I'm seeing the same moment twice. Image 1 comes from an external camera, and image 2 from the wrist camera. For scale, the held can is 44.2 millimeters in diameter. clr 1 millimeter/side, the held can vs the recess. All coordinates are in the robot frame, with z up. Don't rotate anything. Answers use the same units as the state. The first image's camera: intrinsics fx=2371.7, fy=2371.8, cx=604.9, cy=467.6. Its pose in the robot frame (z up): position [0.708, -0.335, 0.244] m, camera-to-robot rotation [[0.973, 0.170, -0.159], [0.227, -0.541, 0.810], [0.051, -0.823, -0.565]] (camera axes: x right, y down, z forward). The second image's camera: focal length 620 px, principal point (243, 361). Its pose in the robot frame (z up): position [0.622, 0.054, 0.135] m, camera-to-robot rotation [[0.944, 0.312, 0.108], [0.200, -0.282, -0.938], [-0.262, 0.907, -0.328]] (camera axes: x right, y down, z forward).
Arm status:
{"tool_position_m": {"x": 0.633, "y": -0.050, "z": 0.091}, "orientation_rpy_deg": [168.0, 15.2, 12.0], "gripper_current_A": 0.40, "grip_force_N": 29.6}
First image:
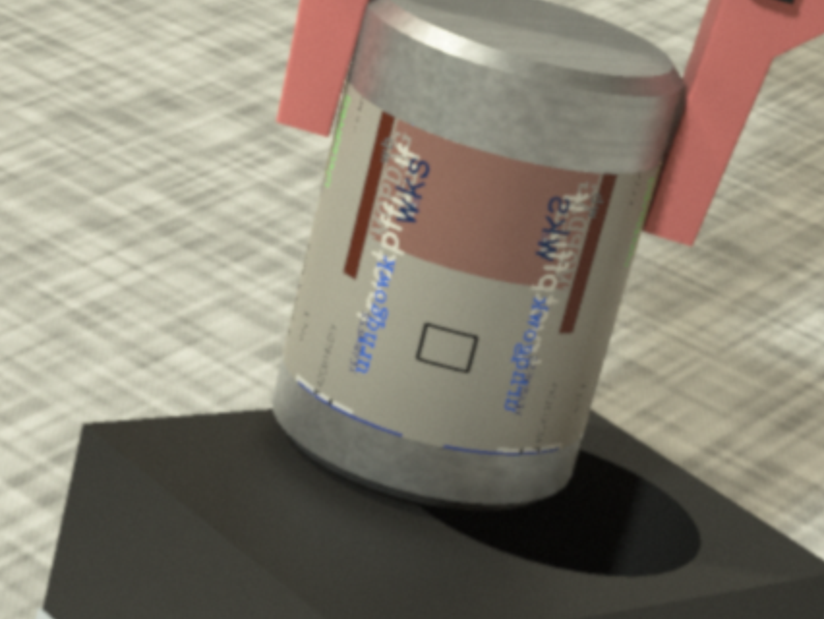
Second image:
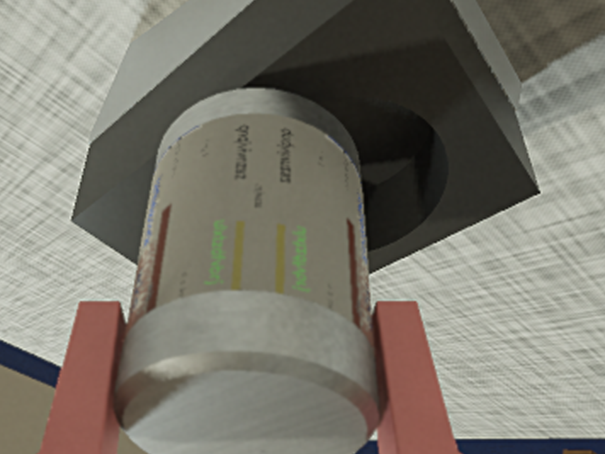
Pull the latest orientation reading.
[168.0, 15.2, 12.0]

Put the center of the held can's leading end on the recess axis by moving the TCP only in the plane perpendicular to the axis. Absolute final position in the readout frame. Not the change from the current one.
{"x": 0.653, "y": -0.050, "z": 0.088}
